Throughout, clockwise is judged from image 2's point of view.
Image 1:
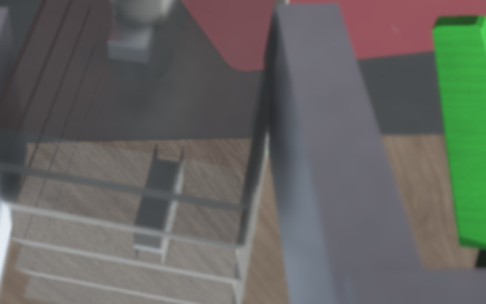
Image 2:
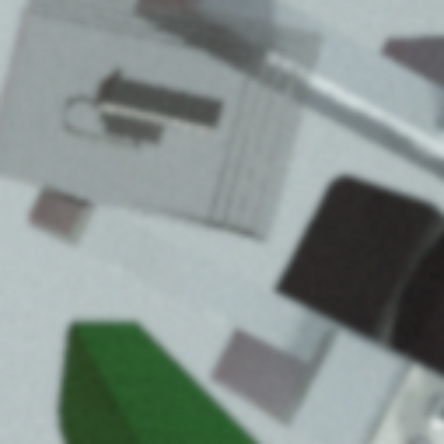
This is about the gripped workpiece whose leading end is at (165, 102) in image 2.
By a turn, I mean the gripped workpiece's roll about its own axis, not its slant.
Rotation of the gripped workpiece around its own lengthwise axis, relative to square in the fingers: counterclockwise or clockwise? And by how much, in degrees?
counterclockwise, 12.4°
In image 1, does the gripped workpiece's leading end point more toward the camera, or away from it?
away
